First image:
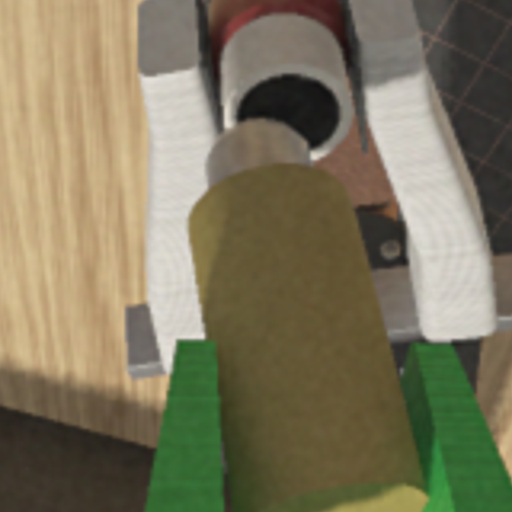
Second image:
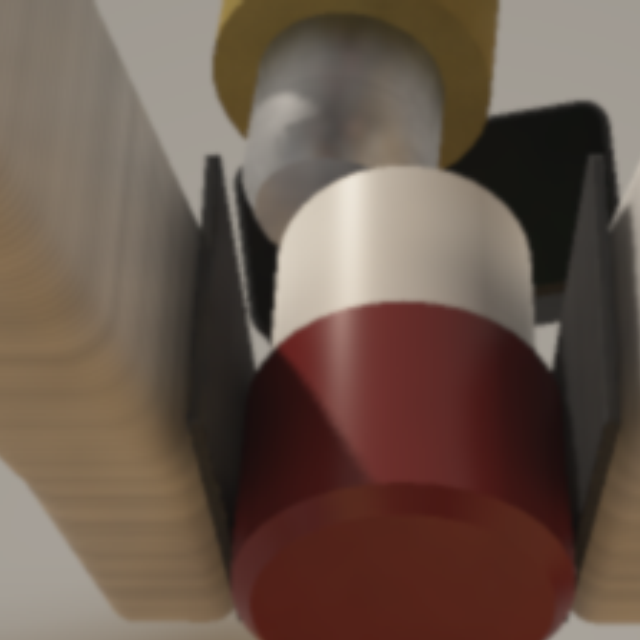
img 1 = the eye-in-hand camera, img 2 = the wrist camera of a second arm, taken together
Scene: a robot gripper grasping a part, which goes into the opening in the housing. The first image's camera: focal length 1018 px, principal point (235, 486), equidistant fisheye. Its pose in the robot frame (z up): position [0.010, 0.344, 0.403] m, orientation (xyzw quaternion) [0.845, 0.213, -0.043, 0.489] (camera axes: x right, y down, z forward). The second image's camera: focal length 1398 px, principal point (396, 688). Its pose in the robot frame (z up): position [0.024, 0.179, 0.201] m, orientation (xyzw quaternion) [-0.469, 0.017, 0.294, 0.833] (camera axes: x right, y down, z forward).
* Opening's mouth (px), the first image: (288, 116)
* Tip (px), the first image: (254, 148)
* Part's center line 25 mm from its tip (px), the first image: (285, 291)
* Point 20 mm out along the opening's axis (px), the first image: (299, 206)
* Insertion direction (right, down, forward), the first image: [-0.04, -0.84, 0.53]
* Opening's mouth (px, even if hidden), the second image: (404, 272)
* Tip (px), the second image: (334, 216)
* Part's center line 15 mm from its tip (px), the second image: (354, 68)
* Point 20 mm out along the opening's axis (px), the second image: (404, 107)
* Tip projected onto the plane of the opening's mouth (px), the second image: (332, 269)
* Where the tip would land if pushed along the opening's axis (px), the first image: (252, 123)
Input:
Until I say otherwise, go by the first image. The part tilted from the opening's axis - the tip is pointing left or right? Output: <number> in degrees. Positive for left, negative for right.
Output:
6
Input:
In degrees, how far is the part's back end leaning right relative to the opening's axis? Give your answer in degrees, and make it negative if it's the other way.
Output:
6
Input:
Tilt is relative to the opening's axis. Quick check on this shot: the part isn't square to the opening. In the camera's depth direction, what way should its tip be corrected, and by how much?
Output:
Away from the camera, 10°
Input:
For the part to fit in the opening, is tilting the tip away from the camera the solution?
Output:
Yes
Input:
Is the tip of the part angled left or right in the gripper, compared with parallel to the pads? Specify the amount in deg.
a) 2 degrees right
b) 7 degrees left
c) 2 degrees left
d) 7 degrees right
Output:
b
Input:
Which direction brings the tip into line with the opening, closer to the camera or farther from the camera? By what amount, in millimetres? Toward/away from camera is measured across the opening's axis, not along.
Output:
0.6 mm closer
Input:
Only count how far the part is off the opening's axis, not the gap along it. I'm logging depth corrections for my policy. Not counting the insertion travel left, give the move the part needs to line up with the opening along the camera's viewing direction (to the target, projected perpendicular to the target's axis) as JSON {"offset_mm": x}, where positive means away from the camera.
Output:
{"offset_mm": -0.6}
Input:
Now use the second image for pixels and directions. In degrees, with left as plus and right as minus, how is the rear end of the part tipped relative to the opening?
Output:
-4°
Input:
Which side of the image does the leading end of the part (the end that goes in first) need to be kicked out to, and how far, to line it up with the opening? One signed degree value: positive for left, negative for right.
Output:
-4°
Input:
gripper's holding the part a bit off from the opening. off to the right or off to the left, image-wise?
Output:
to the left
